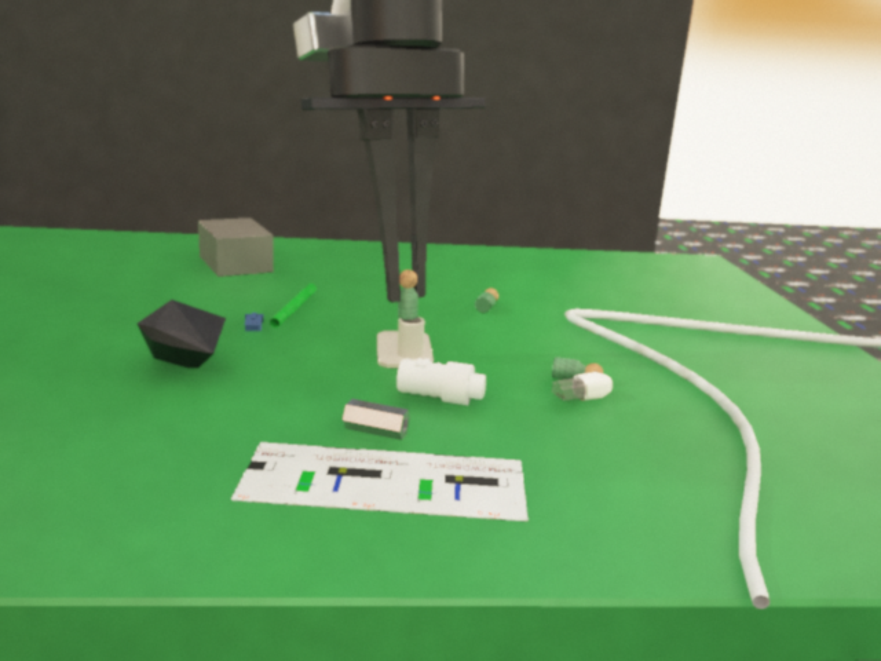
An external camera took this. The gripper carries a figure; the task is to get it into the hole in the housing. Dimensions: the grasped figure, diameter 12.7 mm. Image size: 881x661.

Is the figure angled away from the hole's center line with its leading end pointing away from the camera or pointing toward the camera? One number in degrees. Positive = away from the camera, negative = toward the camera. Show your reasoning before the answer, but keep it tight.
If it were straight, the figure would be seen about 71° from end-on
It's seen about 70° from end-on
Its back end leans 71 - 70 = 1° toward the camera, so its leading end points away from the camera
Answer: 1
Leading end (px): [407, 316]
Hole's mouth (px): [411, 320]
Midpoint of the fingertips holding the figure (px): [406, 299]
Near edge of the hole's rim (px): [411, 323]
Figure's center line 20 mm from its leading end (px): [408, 286]

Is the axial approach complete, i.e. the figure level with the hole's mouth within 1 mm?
Yes
